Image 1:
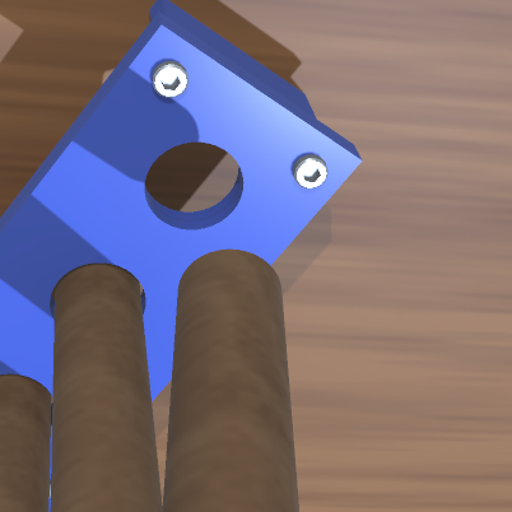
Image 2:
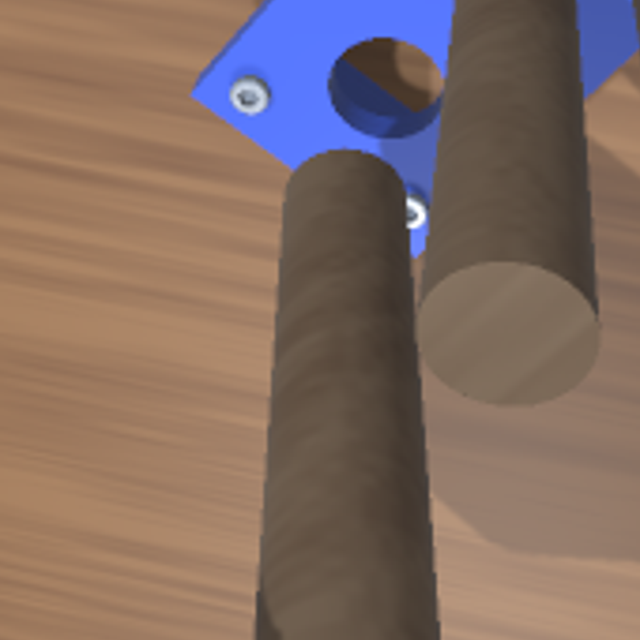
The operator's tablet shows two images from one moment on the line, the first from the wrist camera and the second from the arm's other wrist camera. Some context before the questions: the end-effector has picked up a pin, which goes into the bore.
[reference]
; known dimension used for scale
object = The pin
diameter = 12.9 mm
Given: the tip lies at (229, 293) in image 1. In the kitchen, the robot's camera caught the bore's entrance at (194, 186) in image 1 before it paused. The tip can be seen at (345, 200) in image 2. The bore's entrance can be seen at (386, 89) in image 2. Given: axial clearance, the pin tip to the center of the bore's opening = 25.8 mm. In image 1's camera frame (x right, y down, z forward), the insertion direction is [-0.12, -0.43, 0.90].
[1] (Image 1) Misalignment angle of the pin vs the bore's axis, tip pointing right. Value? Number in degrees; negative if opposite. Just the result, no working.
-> 7

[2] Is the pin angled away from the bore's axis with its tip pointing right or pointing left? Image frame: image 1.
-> Right

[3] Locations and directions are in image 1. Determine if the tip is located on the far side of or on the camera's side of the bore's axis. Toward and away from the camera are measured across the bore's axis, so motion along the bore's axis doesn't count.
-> Far side

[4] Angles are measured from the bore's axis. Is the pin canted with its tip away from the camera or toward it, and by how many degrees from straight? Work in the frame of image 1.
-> Tip away from the camera, 2°

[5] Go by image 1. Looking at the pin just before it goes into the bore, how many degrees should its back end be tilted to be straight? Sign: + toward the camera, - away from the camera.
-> -2°

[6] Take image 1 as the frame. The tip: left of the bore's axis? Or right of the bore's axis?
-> Right

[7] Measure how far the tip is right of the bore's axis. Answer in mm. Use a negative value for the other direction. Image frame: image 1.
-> 2
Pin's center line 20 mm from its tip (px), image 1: (230, 398)
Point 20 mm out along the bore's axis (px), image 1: (210, 261)
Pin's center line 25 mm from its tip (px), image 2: (345, 365)
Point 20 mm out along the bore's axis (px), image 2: (368, 180)
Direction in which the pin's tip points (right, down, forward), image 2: [0.01, -0.43, 0.90]
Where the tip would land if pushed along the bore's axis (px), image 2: (371, 79)
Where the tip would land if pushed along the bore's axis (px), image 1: (206, 193)
